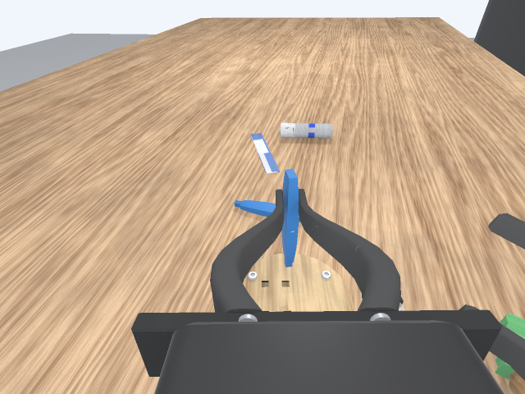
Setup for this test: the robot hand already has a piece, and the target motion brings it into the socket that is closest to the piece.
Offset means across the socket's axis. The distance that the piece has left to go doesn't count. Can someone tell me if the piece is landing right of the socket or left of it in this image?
It's landing right of it.
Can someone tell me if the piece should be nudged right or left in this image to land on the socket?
It should be nudged left.
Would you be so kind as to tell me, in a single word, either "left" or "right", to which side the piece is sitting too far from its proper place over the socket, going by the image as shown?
right
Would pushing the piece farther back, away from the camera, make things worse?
Yes
